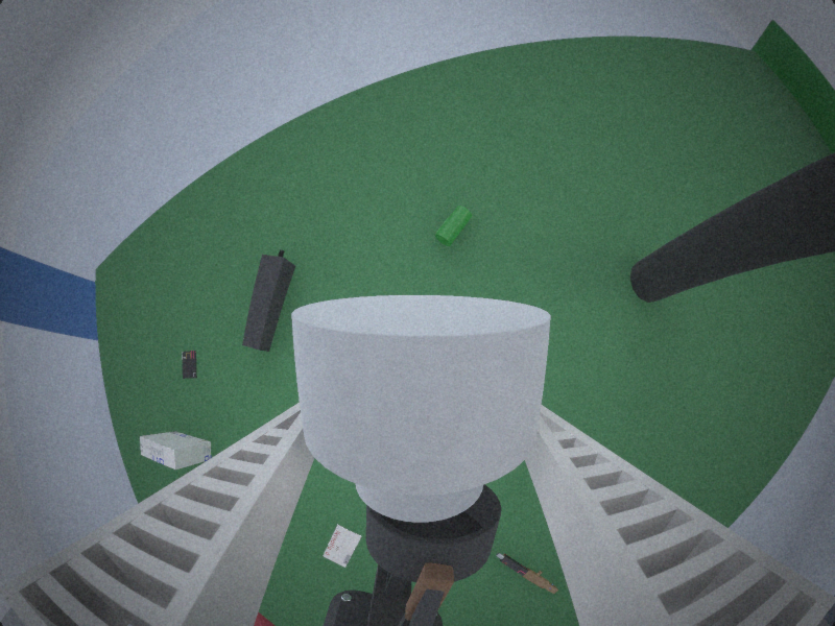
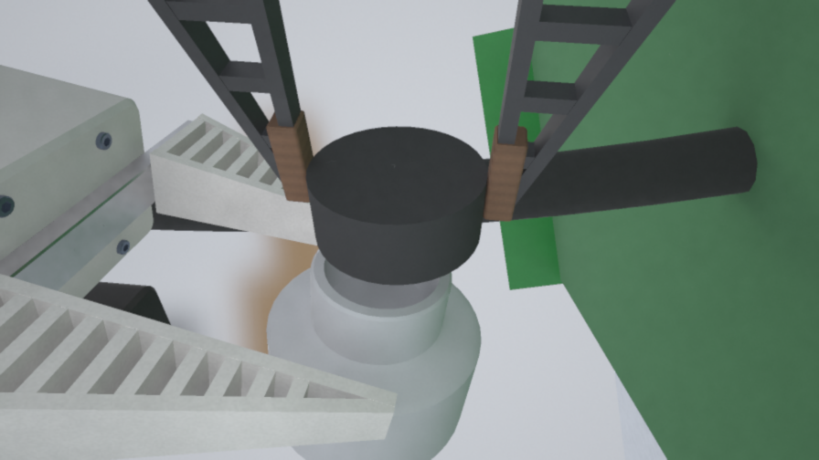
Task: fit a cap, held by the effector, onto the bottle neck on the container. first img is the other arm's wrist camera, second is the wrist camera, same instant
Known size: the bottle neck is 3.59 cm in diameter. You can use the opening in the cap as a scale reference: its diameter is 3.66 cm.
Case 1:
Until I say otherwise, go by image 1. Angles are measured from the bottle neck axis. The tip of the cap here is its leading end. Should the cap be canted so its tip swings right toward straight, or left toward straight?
Left
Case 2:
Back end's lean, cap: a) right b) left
b
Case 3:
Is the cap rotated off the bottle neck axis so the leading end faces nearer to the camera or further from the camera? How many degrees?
6.4° further
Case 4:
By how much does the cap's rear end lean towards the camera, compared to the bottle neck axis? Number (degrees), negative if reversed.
6.4
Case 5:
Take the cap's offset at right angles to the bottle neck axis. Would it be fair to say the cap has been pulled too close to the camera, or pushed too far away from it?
pushed
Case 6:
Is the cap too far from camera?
Yes
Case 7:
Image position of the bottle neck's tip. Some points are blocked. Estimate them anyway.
[419, 480]
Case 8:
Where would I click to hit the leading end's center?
[434, 500]
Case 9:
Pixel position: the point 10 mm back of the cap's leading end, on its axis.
[431, 523]
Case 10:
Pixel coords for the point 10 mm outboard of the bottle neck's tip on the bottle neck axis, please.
[419, 504]
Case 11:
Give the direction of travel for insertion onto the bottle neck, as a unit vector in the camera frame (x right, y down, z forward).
[0.01, -0.99, -0.15]
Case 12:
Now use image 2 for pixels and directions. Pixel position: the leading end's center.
[398, 226]
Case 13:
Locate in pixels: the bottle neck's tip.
[382, 267]
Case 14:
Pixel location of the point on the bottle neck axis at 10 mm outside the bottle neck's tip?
[386, 235]
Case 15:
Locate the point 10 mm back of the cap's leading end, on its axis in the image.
[397, 194]
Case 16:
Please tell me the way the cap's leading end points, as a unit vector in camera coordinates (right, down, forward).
[0.00, 0.77, 0.64]
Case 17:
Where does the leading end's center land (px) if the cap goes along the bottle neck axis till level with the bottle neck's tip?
[394, 257]
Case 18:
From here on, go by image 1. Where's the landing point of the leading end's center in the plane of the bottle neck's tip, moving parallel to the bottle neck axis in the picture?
[435, 475]
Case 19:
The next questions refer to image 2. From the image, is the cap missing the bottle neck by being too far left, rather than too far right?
No
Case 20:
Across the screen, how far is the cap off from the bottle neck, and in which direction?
2.7 mm to the right
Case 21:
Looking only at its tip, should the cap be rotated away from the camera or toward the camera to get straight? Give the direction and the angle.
Toward the camera, 3.8°
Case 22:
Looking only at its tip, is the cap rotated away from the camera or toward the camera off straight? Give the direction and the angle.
Away from the camera, 3.8°
